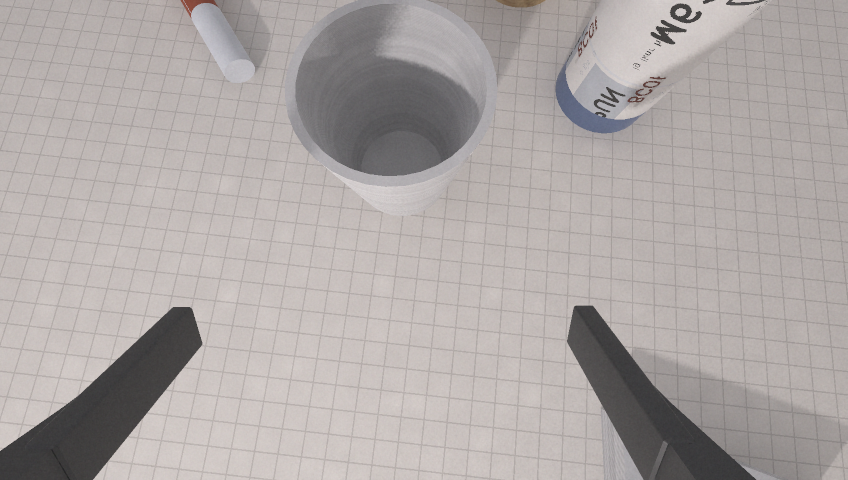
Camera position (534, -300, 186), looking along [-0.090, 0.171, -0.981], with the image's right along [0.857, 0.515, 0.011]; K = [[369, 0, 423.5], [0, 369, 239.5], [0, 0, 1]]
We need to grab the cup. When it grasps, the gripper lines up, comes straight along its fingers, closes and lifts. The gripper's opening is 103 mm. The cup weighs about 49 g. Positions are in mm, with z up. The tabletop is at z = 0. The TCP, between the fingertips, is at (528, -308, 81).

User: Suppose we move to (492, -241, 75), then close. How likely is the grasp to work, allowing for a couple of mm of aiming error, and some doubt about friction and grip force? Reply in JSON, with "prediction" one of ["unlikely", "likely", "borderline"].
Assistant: {"prediction": "likely"}

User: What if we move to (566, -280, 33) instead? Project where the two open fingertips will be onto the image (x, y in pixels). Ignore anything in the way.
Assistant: (385, 311) and (636, 310)

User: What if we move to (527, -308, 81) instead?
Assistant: (196, 324) and (567, 322)

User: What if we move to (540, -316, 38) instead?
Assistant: (278, 357) and (545, 355)
